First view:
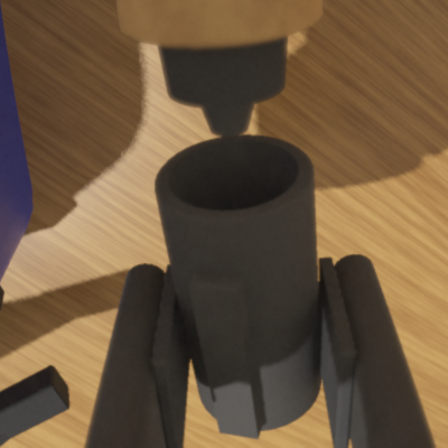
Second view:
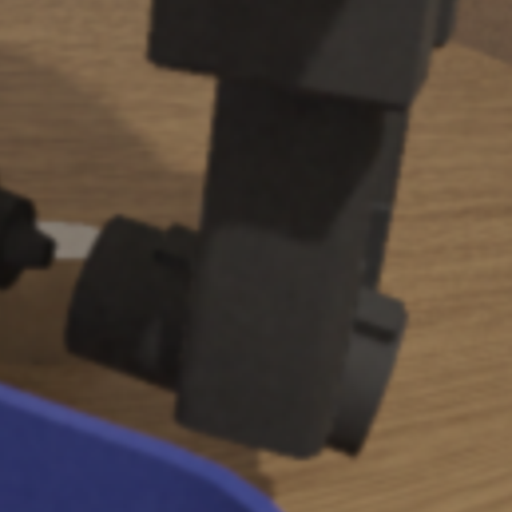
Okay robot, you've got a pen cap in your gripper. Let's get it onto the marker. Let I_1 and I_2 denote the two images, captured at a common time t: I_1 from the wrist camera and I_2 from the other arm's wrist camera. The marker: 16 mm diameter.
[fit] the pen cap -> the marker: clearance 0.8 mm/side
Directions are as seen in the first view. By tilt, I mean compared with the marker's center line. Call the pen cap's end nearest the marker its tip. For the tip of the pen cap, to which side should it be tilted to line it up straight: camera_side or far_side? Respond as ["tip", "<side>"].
["tip", "far_side"]
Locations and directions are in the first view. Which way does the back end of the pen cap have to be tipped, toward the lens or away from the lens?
Toward the lens
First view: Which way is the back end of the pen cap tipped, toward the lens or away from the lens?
Away from the lens
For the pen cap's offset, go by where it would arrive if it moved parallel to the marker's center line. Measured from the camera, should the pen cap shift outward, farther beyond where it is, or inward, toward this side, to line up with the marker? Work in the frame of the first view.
Inward
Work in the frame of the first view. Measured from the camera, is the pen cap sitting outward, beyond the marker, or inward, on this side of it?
Outward
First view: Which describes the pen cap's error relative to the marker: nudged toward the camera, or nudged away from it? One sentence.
It's nudged away from the camera.
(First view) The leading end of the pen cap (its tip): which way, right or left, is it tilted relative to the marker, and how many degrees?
Left, 2°
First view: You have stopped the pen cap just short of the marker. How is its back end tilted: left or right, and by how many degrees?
Right, 2°
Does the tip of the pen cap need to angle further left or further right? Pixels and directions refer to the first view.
Further right
